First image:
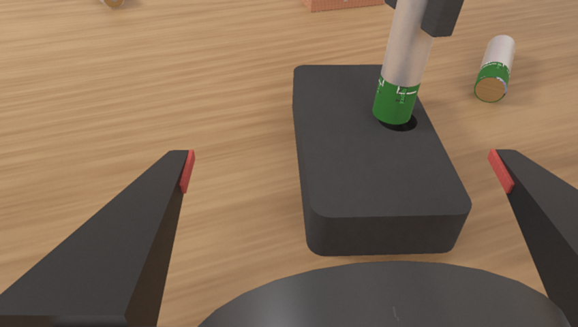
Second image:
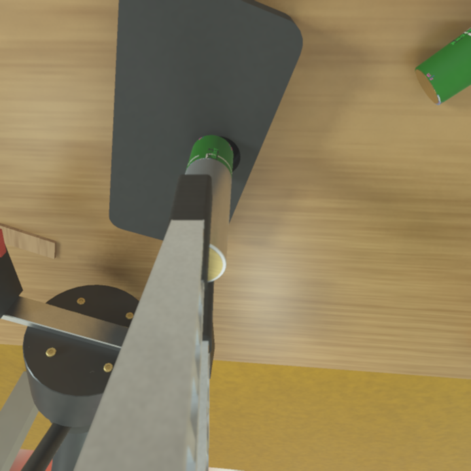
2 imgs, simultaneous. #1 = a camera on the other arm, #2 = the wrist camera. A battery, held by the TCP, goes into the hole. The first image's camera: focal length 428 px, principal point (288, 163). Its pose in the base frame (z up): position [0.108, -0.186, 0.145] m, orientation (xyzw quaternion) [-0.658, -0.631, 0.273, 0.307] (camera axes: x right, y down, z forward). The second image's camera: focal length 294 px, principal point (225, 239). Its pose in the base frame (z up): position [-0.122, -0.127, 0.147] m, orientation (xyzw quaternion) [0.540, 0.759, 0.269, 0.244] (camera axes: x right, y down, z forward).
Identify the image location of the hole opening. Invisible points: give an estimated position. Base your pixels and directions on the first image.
(397, 119)
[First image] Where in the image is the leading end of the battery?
(391, 113)
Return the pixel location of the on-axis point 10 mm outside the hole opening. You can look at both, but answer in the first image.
(401, 102)
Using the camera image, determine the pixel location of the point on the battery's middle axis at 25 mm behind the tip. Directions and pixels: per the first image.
(403, 67)
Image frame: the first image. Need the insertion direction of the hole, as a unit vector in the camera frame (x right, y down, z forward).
[-0.03, 0.75, 0.66]
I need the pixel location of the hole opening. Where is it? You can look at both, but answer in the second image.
(219, 156)
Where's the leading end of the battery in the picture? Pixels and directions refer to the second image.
(212, 154)
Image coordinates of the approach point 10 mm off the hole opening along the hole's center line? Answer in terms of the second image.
(217, 167)
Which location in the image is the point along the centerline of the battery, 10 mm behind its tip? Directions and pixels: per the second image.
(210, 166)
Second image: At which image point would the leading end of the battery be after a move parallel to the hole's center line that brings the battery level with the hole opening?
(213, 152)
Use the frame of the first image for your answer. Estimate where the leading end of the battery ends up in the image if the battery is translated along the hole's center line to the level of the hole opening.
(390, 118)
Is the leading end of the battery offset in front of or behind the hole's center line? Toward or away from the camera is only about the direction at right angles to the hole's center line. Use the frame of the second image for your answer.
In front
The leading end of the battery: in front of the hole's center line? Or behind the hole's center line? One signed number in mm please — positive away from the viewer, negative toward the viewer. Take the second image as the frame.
-2
